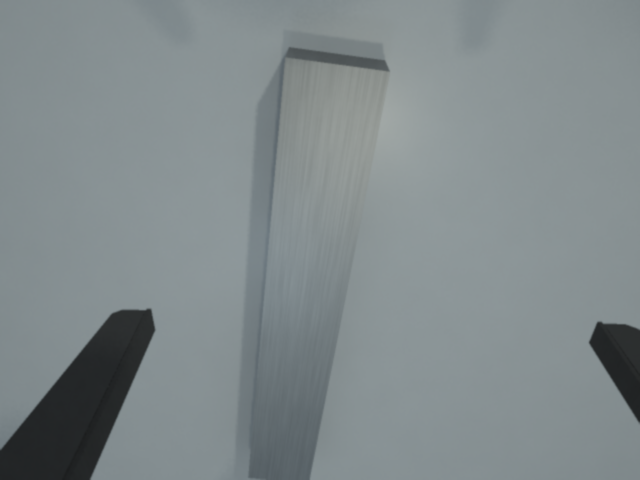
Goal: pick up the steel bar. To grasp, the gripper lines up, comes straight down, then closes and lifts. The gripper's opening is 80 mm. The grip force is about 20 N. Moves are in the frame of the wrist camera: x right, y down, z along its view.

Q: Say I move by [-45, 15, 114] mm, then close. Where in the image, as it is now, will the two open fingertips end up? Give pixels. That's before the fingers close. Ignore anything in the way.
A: [136, 310] and [331, 316]

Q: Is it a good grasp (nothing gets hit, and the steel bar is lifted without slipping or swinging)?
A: No
